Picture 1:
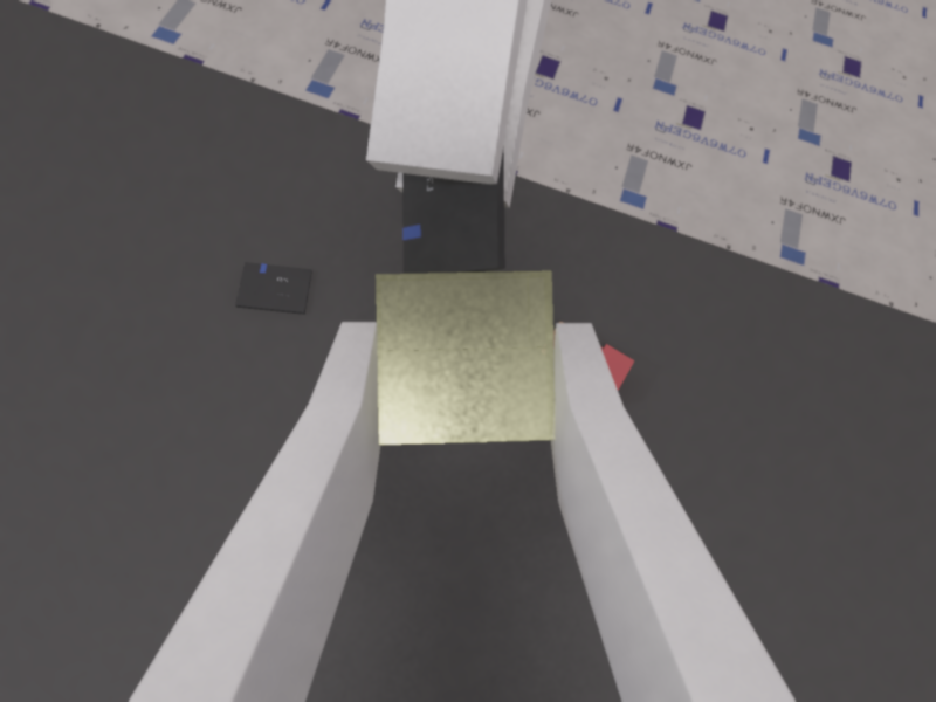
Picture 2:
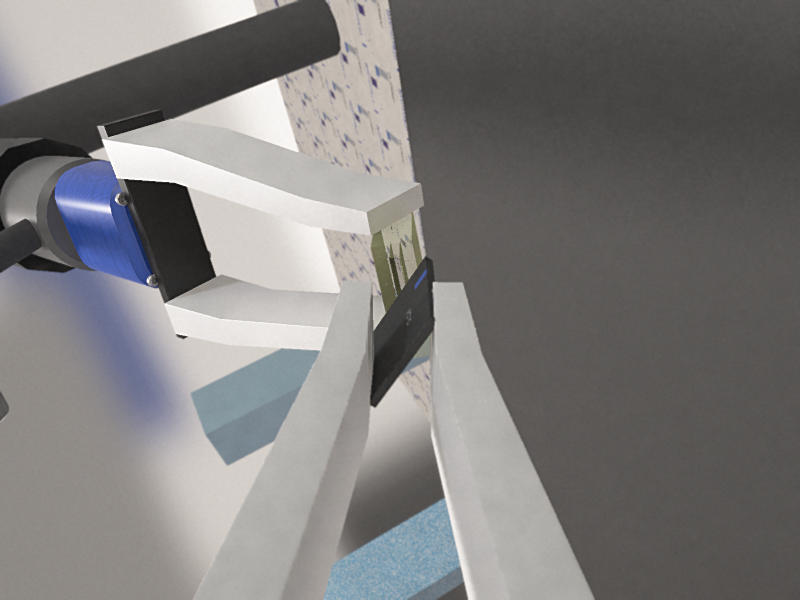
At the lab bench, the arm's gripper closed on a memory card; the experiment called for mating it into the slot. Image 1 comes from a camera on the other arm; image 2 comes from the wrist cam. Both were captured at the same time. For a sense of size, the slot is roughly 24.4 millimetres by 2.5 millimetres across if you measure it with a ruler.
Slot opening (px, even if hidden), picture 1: (463, 276)
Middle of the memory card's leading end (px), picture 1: (451, 275)
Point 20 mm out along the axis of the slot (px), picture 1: (460, 170)
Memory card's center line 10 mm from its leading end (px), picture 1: (451, 222)
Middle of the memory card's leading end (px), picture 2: (402, 296)
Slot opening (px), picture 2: (403, 303)
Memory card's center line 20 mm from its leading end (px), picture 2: (402, 335)
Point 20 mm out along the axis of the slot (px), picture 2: (403, 342)
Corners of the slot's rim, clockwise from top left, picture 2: (389, 259), (399, 257), (417, 344), (408, 346)
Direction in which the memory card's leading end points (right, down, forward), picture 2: [0.01, -0.45, 0.89]
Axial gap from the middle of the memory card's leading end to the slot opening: 0 mm
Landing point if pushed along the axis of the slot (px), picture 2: (402, 295)
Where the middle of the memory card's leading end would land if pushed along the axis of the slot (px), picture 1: (451, 276)
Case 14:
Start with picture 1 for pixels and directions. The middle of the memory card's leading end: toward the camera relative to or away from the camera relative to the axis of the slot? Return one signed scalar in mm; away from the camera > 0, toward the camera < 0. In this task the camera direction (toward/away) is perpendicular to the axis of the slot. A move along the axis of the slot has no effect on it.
0
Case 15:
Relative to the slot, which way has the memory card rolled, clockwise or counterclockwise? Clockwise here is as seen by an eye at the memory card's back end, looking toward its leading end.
Clockwise
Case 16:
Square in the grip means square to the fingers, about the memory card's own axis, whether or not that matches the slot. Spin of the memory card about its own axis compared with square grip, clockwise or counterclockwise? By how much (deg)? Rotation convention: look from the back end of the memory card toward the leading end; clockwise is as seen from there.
31 deg clockwise
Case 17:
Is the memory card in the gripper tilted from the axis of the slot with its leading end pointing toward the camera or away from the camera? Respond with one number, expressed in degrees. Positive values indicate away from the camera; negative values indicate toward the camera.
0
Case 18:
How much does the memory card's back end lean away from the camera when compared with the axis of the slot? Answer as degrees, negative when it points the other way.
0
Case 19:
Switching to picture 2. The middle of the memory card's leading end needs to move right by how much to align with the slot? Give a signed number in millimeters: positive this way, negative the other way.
0
